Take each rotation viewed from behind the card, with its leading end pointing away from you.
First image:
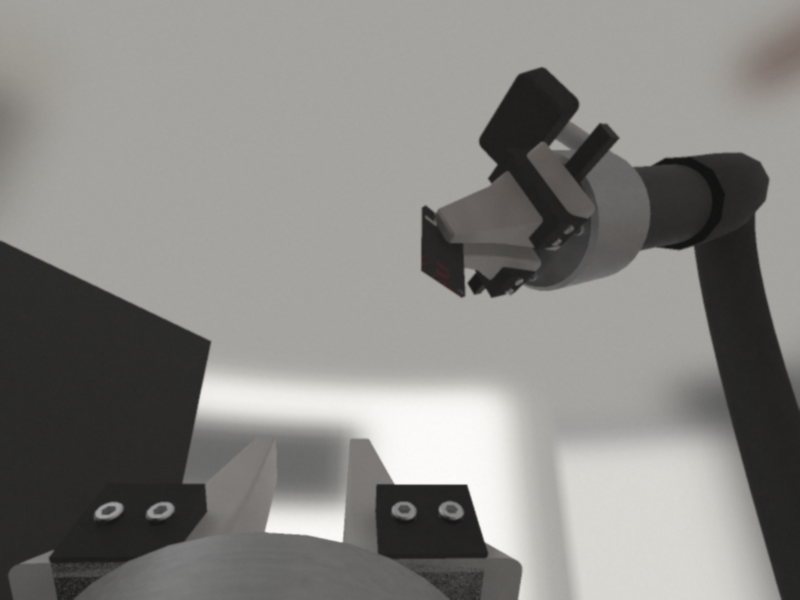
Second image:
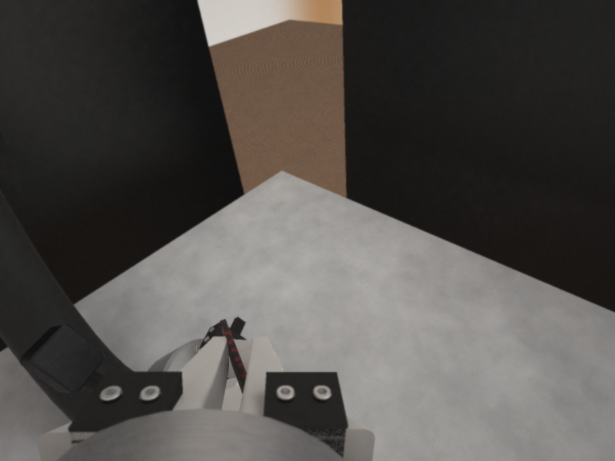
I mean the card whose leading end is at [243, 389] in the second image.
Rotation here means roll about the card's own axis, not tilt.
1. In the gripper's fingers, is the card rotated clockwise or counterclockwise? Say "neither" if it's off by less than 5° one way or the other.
counterclockwise
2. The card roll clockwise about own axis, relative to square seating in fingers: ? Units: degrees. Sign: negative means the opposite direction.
-25
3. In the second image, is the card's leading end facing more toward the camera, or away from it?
away
